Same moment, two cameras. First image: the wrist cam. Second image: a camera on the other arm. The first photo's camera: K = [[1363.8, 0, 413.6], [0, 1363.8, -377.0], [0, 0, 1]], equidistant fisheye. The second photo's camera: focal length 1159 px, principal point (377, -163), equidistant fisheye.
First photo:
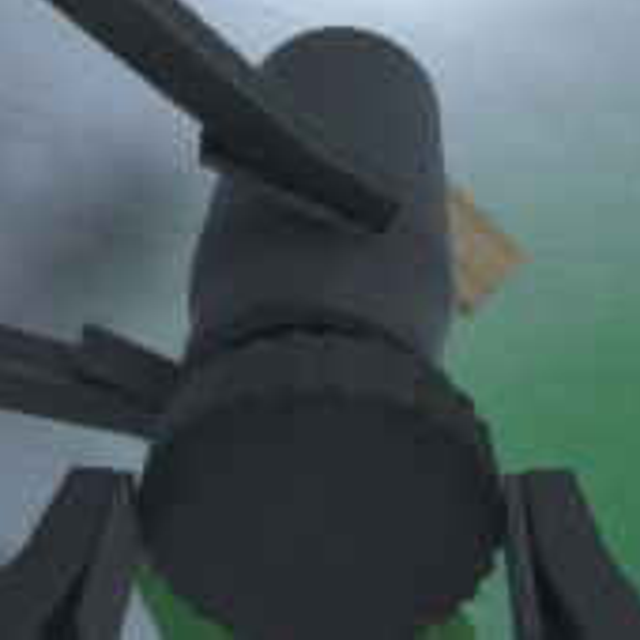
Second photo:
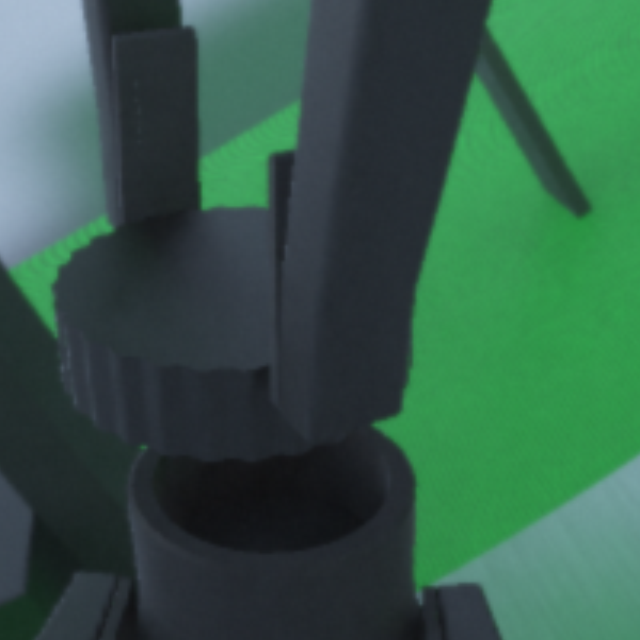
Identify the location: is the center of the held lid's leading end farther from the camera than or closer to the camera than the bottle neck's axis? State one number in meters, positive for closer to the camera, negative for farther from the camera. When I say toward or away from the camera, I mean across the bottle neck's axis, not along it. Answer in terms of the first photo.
0.0028
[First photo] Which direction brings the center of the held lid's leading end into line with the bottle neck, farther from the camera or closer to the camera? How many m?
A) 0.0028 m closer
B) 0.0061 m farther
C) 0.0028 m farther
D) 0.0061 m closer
C
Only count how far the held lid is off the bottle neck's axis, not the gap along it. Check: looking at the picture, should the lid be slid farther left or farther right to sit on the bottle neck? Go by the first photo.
Farther left
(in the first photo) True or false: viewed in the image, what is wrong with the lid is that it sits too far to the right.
True
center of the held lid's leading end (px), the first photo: (322, 473)
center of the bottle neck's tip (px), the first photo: (308, 414)
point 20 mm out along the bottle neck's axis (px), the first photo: (298, 501)
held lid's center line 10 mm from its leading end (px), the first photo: (320, 522)
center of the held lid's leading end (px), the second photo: (236, 360)
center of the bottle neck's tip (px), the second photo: (271, 477)
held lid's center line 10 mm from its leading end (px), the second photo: (232, 289)
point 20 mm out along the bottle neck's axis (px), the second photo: (265, 347)
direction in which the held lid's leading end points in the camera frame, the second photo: [0.01, 0.99, 0.10]
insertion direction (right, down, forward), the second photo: [0.00, 0.99, 0.12]
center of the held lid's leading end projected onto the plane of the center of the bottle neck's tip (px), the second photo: (243, 471)
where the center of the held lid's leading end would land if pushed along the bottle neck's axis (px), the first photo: (328, 399)
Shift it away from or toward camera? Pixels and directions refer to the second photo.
Toward
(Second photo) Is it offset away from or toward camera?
Away
